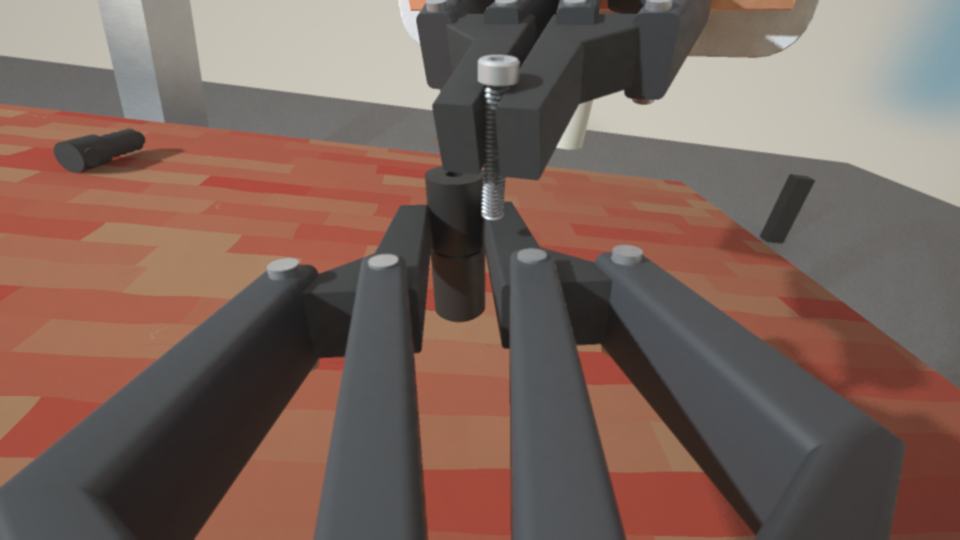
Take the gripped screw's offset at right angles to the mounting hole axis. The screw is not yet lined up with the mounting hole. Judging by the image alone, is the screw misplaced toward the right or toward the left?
Toward the right

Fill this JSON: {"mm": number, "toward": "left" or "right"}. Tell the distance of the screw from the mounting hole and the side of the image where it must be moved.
{"mm": 7, "toward": "left"}

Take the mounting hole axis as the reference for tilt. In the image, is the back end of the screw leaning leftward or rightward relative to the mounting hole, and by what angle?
Rightward, 2°

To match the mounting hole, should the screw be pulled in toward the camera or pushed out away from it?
Pushed out

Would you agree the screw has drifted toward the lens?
Yes

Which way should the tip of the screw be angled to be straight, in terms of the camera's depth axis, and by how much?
Toward the camera, 5°

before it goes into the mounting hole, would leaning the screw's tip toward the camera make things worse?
no
